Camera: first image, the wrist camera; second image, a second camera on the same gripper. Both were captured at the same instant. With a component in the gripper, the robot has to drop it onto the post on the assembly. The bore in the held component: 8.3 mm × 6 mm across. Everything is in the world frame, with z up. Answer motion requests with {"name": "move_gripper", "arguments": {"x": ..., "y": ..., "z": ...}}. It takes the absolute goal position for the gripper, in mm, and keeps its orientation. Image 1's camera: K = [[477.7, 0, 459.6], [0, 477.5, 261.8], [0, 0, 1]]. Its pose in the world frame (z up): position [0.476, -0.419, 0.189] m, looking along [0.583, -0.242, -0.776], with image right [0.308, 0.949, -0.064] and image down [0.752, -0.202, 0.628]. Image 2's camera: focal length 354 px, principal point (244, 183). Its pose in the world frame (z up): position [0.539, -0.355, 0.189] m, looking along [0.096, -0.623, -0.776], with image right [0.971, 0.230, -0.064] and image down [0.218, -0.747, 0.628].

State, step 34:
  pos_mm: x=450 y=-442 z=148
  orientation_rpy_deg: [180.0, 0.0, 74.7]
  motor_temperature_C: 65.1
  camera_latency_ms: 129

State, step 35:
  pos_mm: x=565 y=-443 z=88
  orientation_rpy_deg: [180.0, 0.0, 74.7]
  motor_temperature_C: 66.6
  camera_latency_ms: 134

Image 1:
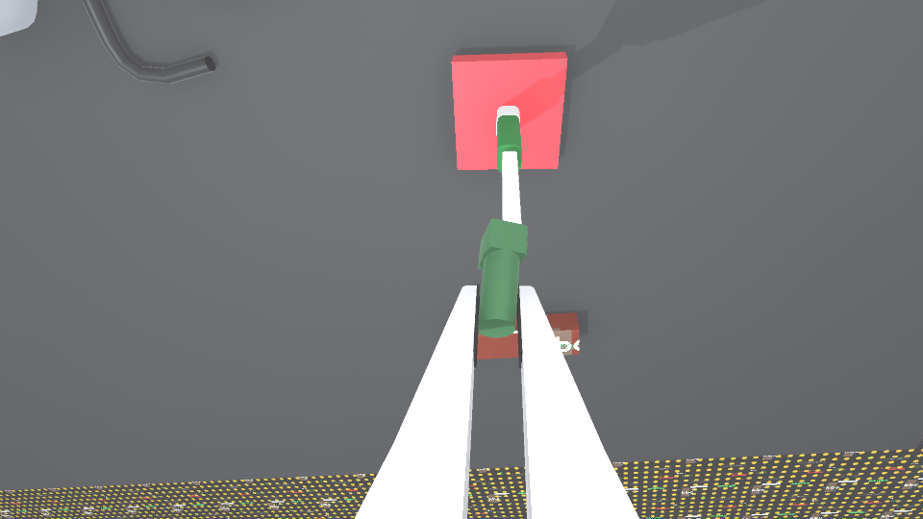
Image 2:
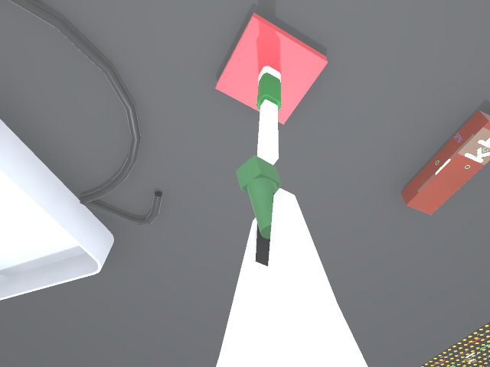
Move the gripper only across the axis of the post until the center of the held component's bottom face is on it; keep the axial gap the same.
{"name": "move_gripper", "arguments": {"x": 570, "y": -441, "z": 88}}
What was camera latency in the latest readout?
134 ms
